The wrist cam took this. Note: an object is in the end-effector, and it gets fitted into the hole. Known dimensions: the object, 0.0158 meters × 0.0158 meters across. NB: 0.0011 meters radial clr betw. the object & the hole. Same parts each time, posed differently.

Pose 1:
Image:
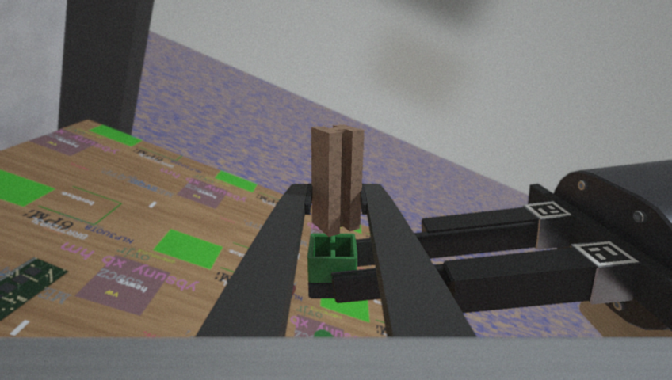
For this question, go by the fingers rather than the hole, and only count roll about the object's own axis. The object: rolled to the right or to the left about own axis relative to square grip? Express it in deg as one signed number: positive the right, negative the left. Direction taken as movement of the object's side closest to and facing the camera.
29

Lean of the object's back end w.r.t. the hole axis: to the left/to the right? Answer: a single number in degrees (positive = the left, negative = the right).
0

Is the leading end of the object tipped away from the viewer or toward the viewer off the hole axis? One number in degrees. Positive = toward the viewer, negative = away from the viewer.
3

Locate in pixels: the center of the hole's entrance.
(332, 245)

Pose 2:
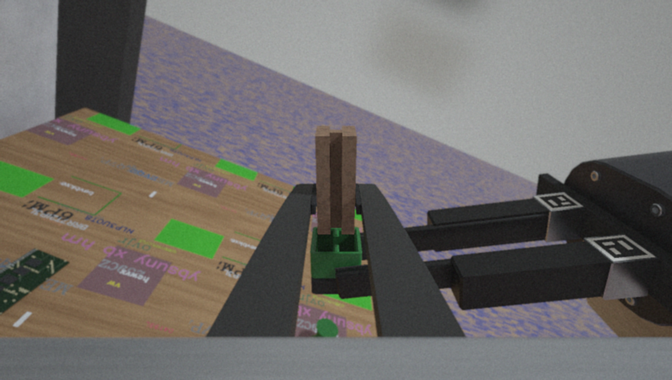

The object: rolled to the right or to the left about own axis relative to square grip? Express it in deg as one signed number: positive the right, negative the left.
0

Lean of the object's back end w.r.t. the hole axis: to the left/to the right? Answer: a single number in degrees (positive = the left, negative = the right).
0

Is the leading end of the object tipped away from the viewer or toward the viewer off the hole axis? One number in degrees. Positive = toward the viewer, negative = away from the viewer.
0

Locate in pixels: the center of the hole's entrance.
(336, 239)

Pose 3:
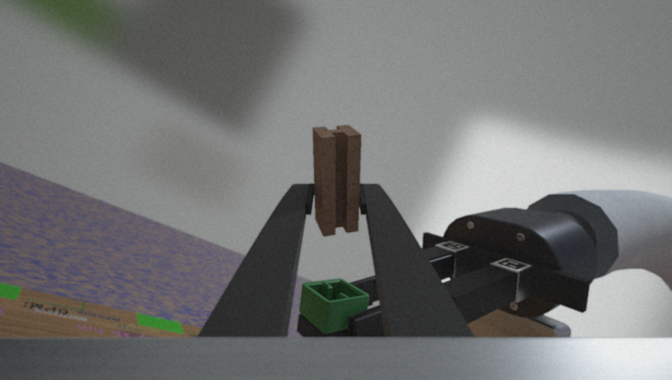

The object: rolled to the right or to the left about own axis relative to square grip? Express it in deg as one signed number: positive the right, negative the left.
16

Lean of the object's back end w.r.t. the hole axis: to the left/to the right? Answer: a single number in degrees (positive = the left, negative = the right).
6

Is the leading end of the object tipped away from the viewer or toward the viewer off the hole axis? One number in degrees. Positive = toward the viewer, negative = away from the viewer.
-21

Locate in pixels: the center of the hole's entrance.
(335, 289)

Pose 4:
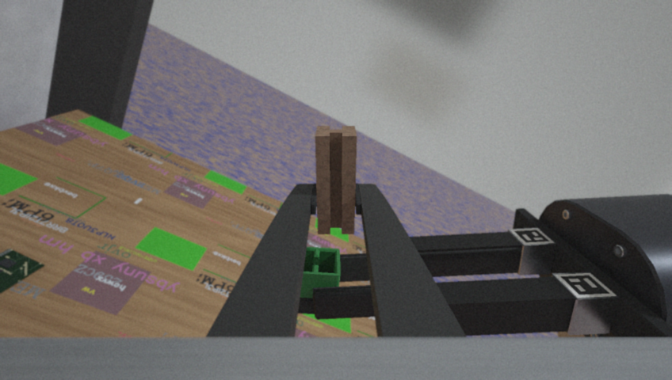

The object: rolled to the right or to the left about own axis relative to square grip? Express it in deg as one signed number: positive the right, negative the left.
0

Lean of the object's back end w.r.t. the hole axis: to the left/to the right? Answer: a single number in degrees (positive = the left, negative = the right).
4

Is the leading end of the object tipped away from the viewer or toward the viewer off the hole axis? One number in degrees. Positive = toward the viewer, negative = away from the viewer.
-3

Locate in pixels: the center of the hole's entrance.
(316, 259)

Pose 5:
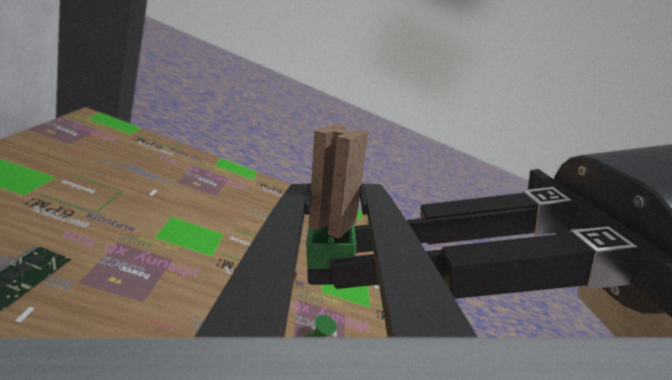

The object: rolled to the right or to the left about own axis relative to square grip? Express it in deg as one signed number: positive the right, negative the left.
-31

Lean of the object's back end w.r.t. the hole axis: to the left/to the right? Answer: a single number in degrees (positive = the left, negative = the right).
-5

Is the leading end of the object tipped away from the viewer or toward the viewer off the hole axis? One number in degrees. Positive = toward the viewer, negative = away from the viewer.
0

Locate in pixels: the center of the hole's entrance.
(331, 231)

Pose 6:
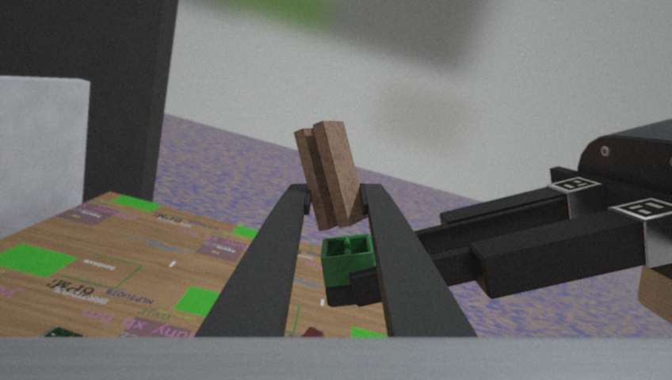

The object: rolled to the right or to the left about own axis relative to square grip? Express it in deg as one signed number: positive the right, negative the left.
-33

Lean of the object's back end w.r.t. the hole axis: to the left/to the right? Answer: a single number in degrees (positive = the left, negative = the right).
7

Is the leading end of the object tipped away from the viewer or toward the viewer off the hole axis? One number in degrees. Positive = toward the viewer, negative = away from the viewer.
12

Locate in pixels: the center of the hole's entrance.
(346, 245)

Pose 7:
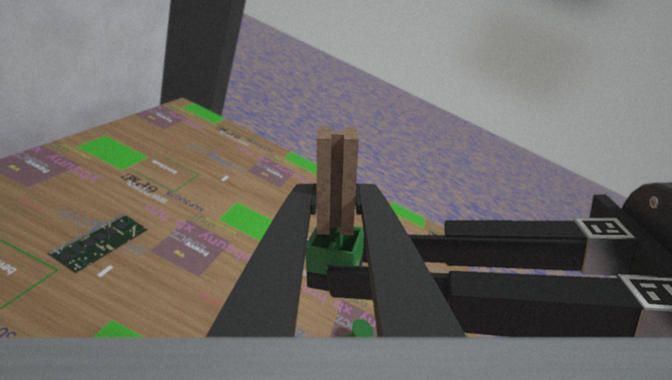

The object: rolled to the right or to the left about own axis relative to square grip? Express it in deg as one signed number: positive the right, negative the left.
0

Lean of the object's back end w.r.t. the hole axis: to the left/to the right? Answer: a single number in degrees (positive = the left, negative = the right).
-1

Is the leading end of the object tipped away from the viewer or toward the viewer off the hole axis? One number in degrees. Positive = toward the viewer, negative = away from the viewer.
-3

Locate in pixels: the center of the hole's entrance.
(335, 236)

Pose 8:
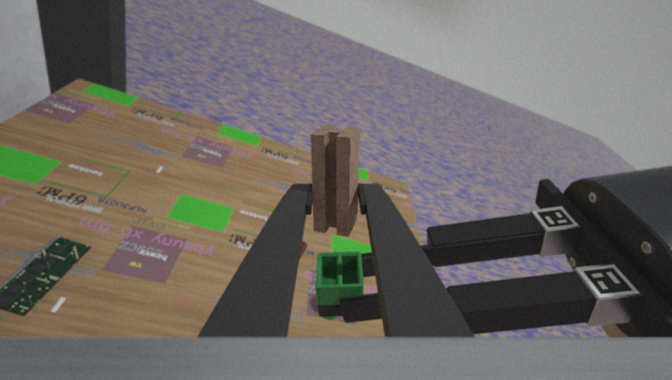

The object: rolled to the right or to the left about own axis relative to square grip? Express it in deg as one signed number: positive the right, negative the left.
-17

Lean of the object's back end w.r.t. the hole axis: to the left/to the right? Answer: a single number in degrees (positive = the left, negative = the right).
-3

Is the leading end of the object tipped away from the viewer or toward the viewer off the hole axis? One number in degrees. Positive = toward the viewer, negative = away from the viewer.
10

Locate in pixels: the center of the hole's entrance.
(339, 268)
